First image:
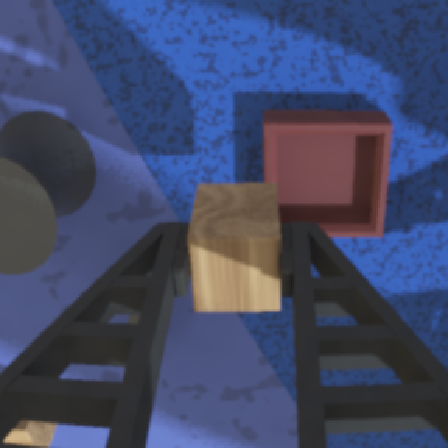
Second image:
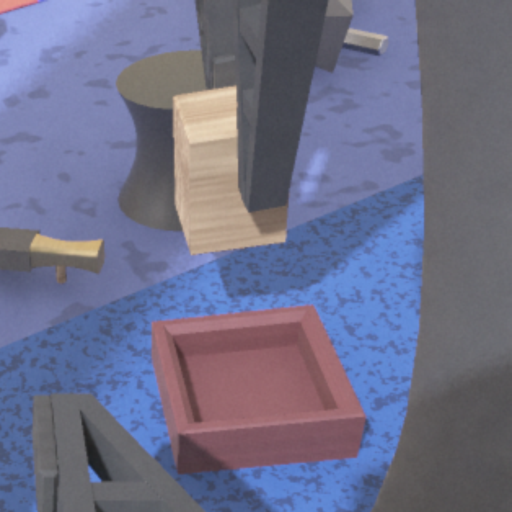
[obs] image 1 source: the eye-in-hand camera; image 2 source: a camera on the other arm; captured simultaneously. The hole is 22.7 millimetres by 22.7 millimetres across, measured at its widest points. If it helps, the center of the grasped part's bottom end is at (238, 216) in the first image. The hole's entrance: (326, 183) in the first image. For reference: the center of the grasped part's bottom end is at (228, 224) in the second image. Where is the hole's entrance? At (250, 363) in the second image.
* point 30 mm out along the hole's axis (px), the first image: (340, 250)
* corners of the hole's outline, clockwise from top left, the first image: (277, 136), (378, 137), (371, 226), (276, 226)
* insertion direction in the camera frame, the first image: [0.00, -0.47, 0.88]
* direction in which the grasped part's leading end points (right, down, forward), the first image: [-0.03, -0.50, 0.86]
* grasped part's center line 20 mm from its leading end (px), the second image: (231, 118)
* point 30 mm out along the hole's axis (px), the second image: (264, 208)
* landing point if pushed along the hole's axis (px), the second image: (223, 296)
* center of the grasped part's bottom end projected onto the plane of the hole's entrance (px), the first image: (242, 185)
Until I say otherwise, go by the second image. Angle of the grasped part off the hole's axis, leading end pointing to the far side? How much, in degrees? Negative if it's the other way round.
2.1
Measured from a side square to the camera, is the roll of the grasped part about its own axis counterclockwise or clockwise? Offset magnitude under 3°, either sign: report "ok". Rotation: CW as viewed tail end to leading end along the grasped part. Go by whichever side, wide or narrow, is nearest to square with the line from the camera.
counterclockwise
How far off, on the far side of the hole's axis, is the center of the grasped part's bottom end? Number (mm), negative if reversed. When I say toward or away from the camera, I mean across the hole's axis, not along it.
18.6
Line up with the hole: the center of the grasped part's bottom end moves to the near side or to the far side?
near side
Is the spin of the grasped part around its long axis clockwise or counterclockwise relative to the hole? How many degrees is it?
0.0°
